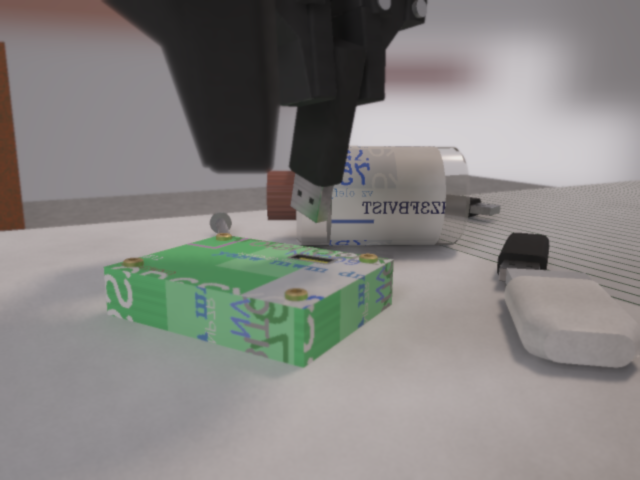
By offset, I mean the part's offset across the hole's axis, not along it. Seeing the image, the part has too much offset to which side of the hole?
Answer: The left

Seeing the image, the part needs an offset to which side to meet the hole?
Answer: The right

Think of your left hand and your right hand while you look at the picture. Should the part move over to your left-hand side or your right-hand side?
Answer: It should move over to the right-hand side.

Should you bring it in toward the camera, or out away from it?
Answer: In toward the camera

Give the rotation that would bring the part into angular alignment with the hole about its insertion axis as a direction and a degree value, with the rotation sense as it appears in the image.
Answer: anticlockwise 18 deg

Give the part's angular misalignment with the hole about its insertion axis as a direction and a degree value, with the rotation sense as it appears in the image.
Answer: clockwise 18 deg

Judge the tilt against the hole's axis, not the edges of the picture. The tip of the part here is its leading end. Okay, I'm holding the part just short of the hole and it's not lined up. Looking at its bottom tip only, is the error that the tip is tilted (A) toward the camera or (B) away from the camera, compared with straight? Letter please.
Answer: B

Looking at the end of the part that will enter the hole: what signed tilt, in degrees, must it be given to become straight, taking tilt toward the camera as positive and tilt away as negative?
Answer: 16°

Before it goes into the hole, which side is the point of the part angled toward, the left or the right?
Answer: It's angled toward the left.

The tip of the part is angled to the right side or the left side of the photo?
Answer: It is angled to the left side.
